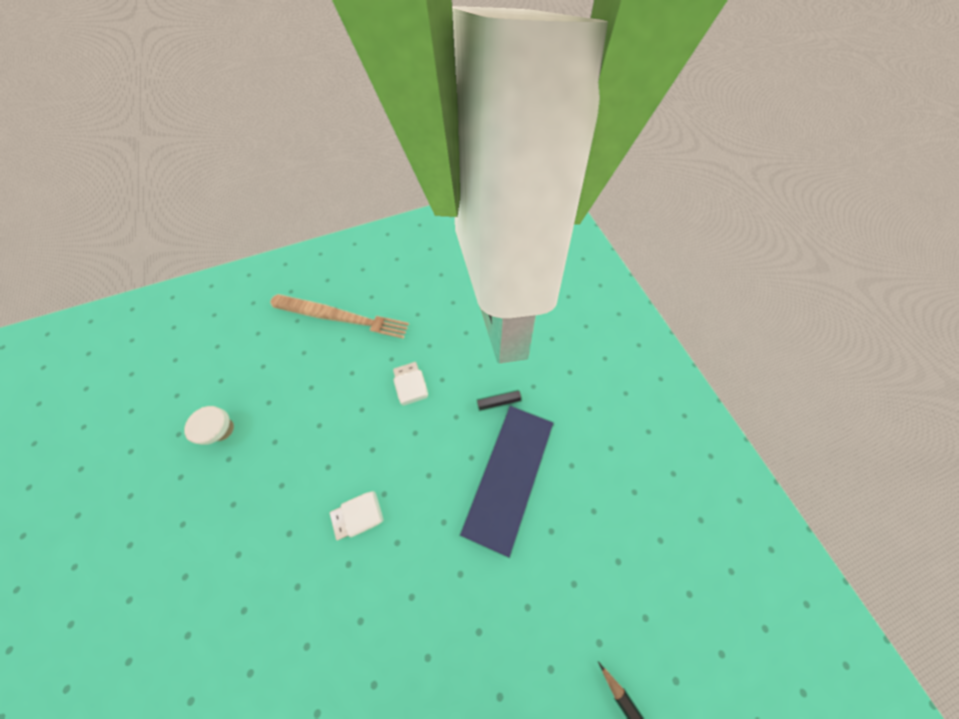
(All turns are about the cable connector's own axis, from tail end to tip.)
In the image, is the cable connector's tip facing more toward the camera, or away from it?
Away
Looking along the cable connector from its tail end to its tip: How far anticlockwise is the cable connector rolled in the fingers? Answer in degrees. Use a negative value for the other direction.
+16
